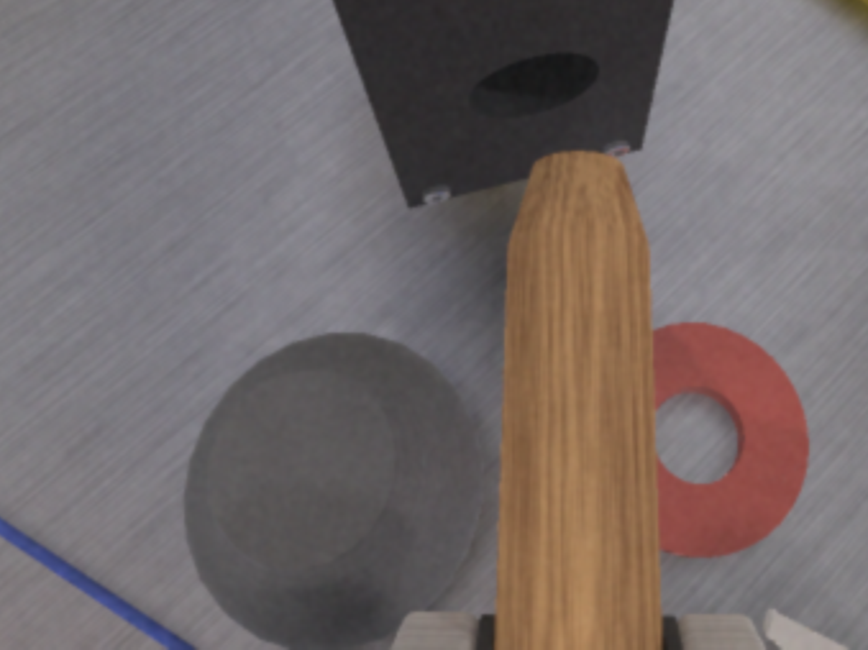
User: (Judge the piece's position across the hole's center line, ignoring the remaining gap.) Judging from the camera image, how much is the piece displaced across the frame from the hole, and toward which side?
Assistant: 3 mm toward the right
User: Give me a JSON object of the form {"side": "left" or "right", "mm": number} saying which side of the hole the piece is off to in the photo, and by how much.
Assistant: {"side": "right", "mm": 3}
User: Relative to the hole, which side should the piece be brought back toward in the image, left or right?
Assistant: Left
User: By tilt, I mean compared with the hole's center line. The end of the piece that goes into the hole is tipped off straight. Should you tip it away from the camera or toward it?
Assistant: toward
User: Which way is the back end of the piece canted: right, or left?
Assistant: It's canted left.
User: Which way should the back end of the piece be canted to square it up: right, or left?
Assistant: It should be canted right.
